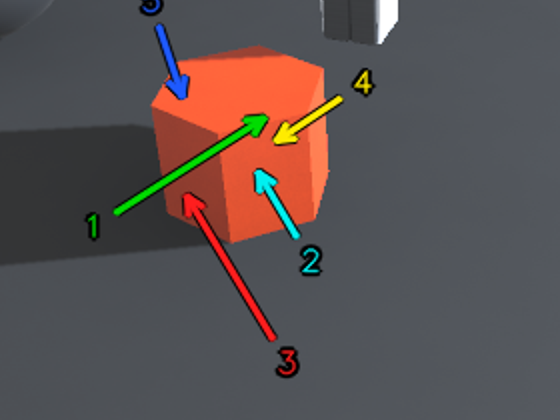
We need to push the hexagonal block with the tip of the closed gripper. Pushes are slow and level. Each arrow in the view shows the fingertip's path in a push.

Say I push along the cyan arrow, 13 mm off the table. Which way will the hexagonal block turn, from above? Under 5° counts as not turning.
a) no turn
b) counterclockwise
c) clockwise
a

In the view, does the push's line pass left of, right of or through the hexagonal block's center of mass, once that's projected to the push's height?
Through it

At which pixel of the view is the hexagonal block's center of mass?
(245, 140)

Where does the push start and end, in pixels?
From (296, 236) to (258, 172)
